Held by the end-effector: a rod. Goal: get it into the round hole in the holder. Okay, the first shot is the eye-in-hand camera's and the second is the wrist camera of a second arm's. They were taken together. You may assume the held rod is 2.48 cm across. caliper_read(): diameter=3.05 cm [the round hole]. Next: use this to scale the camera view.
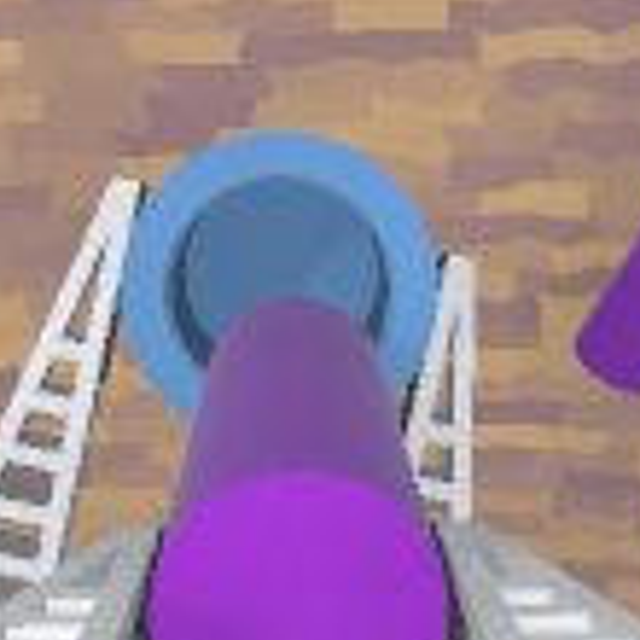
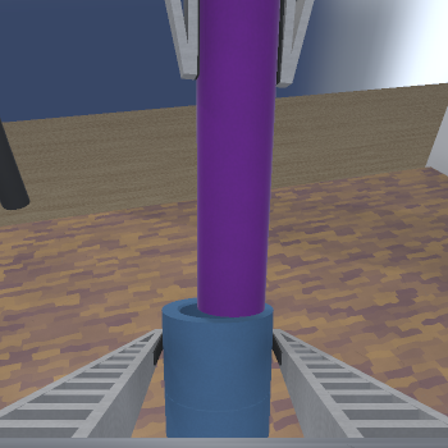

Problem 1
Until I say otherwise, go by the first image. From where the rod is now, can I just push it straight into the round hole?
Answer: No. Tilt the rod's tail end 2.9° up in the image, pivoting on its tip. Shift the rod 2 mm left and 13 mm up in the image. Then push it straight in.
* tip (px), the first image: [295, 386]
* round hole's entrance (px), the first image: [279, 292]
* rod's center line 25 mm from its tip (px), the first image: [296, 426]
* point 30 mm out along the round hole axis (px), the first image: [278, 315]
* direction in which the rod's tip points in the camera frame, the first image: [-0.03, -0.21, 0.98]
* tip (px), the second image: [230, 306]
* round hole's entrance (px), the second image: [217, 307]
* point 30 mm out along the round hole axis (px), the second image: [217, 231]
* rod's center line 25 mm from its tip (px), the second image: [232, 238]
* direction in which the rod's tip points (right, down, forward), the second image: [-0.01, 0.96, 0.28]
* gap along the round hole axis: 3 mm
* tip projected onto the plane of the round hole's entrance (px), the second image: [230, 315]
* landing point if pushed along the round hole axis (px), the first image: [295, 382]
